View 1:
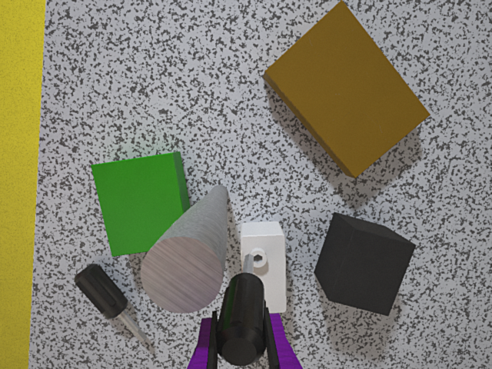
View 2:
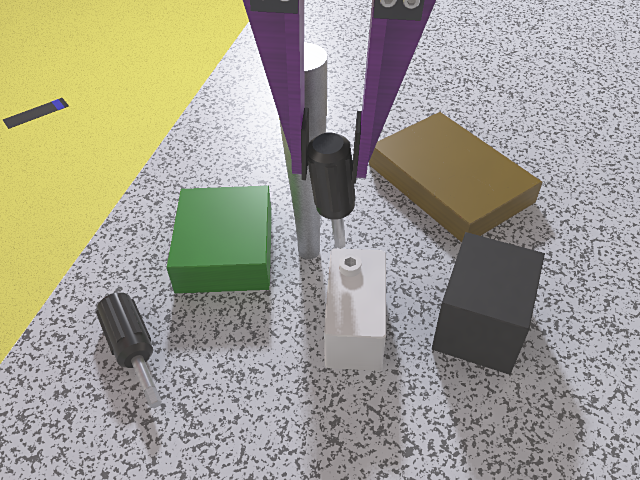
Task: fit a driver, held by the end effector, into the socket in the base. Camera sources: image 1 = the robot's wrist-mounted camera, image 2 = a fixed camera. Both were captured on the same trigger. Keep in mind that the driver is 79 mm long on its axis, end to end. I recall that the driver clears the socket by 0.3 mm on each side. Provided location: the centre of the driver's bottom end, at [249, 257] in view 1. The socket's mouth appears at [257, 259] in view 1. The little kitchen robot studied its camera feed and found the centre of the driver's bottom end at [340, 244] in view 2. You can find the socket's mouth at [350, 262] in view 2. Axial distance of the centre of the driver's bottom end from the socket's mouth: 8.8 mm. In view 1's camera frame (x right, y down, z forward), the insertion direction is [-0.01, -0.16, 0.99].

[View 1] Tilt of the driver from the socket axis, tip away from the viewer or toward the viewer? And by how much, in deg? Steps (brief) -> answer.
Tip at [249, 257]
50 mm back along its center line: [244, 306]
If it were straight, that would be at [251, 297]
The difference has a component of 8.3 px away from the viewer
At about 1.82 px/mm, that's 8.3 / 1.82 = 4.6 mm
Its rear end leans asin(4.6 / 50) = 5° that way, so its tip points toward the viewer
=> toward, 5 deg
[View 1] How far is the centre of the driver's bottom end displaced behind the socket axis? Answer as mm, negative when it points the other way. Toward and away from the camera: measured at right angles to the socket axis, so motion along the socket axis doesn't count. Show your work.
View 1: tip at [249, 257], socket at [257, 259]
View 2: tip at [340, 244], socket at [350, 262]
Let g be the gap along the axis, d the offset away from view 1's camera, and s the offset to the right in view 1
s ≈ -5.8 mm
In view 1 it looks -1.5 mm out along the axis: 0.4 g + 0.92 d + 0.03 s = -1.5
In view 2 it looks 9.6 mm out along the axis: 0.65 g - 0.76 d + 0.02 s = 9.6
Solving: g = 8.8 mm, d = -5.3 mm
=> -5.3
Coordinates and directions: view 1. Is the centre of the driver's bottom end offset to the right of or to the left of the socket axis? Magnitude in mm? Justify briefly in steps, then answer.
Tip at [249, 257], socket at [257, 259]
Gap along the axis ≈ 8.8 mm
Pushed straight in, it lands at [249, 252]
Its miss has a component of 8.2 px to the left
Scale that way ≈ 1.41 px/mm
Offset = 8.2 / 1.41 = 5.8 mm
=> left, 5.8 mm
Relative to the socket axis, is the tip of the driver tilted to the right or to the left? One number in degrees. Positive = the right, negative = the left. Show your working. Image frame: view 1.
Tip at [249, 257]
50 mm back along its center line: [244, 306]
If it were straight, that would be at [251, 297]
The difference has a component of 7.9 px to the left
At about 1.96 px/mm, that's 7.9 / 1.96 = 4.0 mm
Its rear end leans asin(4.0 / 50) = 5° that way, so its tip points to the right
=> 5
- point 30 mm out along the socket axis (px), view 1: [260, 279]
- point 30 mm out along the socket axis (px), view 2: [351, 225]
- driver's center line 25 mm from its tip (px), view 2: [336, 216]
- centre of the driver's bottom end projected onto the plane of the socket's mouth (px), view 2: [340, 254]
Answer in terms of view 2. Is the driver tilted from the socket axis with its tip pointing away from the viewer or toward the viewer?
away
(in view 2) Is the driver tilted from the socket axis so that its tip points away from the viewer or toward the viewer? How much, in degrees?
away, 5 deg
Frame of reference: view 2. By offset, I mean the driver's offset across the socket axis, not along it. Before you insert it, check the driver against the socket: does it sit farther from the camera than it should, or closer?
Farther
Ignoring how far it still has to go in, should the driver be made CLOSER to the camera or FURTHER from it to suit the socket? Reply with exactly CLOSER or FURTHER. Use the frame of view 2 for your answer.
CLOSER
